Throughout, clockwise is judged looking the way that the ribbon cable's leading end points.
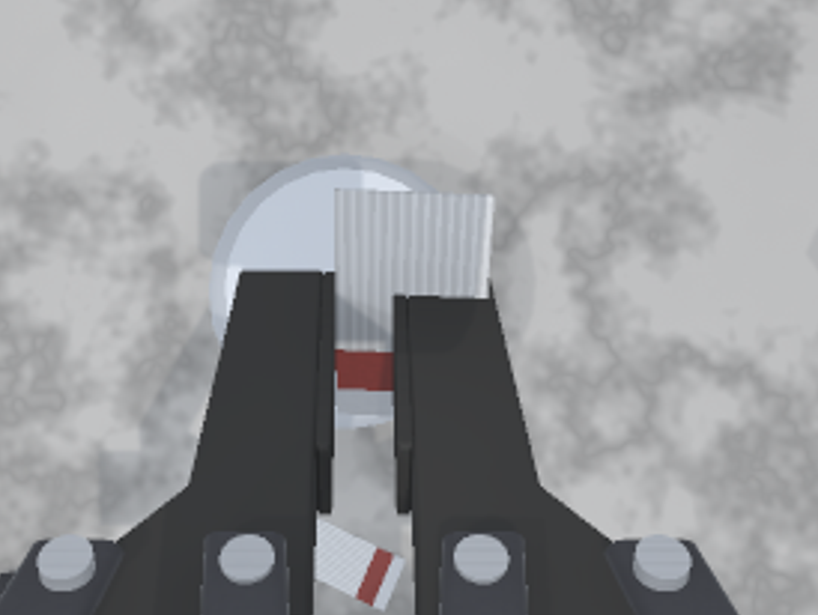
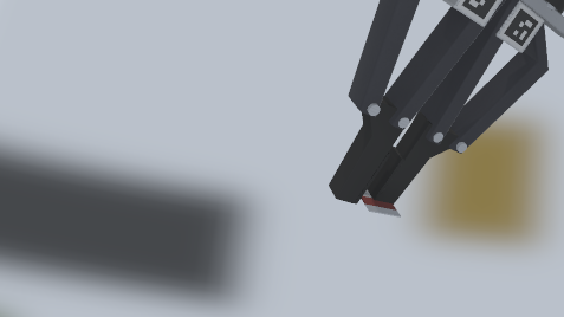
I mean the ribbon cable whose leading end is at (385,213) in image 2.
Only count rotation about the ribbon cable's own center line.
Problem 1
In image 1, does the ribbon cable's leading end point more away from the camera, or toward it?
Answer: Away
